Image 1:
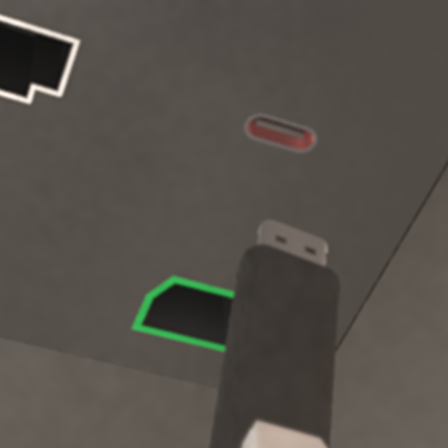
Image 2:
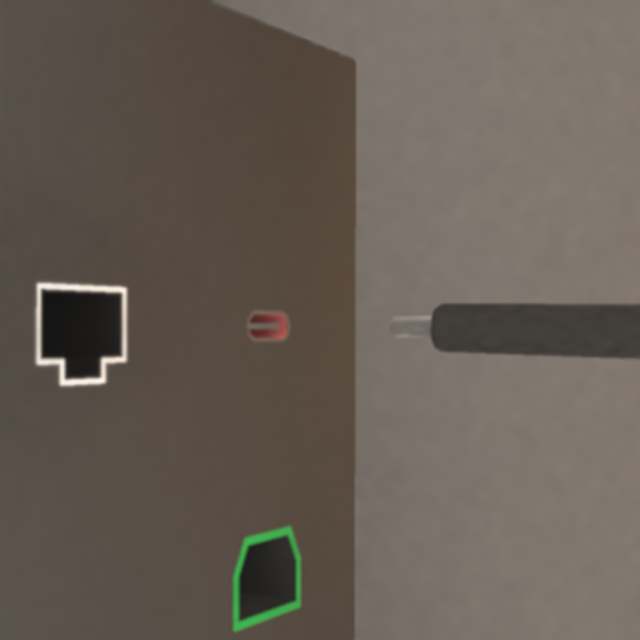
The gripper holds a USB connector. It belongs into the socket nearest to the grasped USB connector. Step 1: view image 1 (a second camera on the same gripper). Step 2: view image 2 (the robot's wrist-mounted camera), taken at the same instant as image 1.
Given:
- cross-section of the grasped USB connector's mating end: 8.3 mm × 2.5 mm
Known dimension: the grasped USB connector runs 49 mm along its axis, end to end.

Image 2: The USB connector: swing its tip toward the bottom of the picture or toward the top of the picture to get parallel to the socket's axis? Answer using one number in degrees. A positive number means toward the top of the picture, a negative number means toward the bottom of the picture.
-0.9
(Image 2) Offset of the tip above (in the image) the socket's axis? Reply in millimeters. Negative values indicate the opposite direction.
-0.1
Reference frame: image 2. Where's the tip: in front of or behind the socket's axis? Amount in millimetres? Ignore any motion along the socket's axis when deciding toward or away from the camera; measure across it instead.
In front, 0.1 mm
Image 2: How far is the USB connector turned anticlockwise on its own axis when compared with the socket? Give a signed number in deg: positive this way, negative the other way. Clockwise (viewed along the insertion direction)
0.0
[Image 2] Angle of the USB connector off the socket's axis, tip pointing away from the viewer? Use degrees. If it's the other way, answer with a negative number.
8.9
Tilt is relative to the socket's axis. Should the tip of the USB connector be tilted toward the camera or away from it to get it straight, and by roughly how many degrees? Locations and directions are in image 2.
Toward the camera, 8.9°
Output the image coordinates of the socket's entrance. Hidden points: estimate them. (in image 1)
(280, 133)
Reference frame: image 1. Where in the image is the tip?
(293, 235)
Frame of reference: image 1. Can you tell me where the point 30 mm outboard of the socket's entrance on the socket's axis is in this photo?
(301, 287)
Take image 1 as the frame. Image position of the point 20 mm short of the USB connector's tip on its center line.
(280, 349)
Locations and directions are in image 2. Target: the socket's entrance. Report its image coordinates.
(268, 326)
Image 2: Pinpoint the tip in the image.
(409, 327)
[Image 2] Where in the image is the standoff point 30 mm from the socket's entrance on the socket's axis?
(478, 326)
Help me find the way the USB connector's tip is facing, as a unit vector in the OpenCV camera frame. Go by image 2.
[-0.75, -0.02, 0.66]
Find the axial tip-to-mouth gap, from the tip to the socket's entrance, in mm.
20.9 mm
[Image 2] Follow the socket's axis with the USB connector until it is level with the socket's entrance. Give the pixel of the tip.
(268, 326)
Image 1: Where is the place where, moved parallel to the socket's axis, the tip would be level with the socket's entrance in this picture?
(279, 133)
